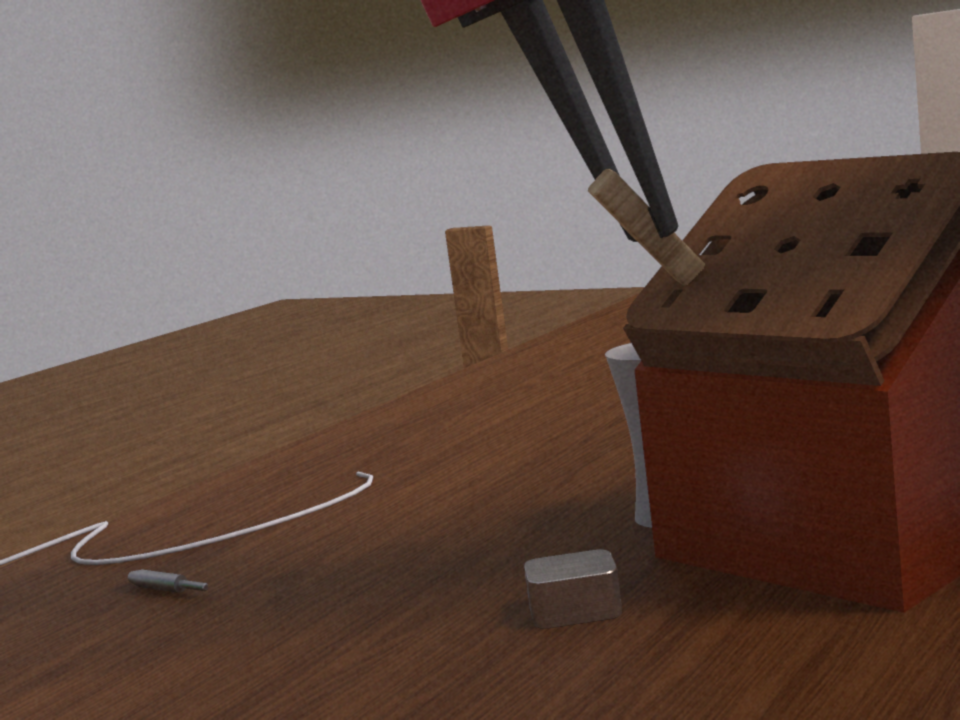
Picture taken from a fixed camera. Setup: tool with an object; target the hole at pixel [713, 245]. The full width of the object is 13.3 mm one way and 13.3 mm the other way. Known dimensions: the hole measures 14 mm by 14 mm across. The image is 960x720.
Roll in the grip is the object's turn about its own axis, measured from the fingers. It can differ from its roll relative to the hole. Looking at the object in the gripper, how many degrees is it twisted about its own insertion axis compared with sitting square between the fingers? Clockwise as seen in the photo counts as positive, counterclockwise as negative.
25°
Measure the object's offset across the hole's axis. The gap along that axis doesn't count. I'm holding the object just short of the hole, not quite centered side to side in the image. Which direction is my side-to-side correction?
Rightward.
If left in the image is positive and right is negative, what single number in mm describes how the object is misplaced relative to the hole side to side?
+14.5 mm
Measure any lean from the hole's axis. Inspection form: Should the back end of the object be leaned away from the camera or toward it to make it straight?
The back end should be leaned 2° toward the camera.
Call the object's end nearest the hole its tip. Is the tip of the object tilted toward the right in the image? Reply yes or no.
yes
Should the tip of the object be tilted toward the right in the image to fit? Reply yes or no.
no
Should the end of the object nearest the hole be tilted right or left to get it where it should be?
left
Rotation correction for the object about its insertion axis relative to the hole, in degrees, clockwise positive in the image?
-28
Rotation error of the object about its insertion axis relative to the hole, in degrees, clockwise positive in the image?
+28
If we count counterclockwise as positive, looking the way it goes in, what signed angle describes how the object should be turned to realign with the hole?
28°
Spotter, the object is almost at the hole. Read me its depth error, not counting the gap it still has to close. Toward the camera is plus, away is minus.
+16.7 mm
